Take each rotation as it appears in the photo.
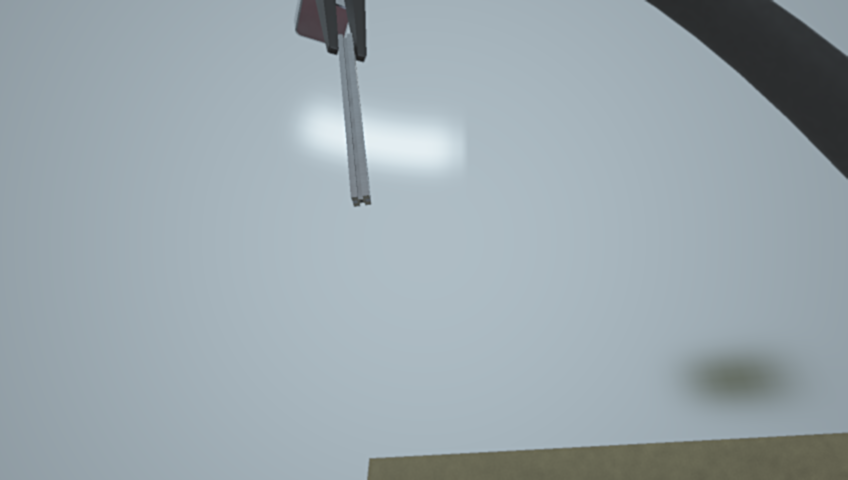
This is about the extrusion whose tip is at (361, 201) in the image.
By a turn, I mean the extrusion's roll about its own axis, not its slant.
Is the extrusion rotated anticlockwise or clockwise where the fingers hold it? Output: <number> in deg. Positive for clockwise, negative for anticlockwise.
-26
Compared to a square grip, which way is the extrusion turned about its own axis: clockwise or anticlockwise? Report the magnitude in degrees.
26 deg anticlockwise
